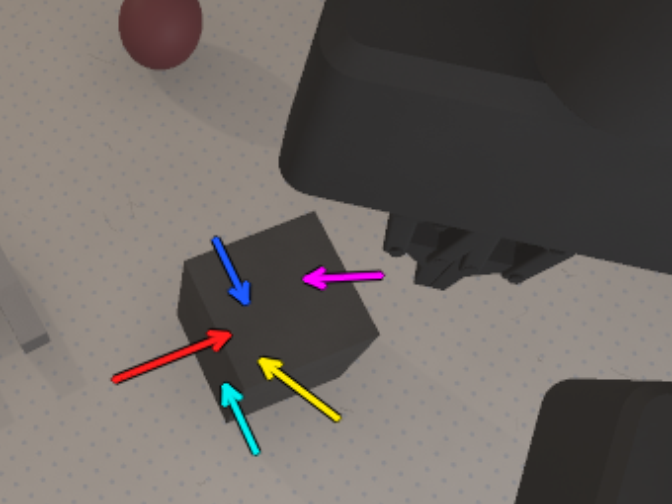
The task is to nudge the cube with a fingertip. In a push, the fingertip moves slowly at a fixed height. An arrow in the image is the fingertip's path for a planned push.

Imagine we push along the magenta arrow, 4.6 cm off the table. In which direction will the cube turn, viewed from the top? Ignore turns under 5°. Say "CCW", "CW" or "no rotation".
CCW

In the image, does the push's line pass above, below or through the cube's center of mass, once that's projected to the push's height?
Above it

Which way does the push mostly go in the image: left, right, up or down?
left

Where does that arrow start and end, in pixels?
From (380, 275) to (307, 279)
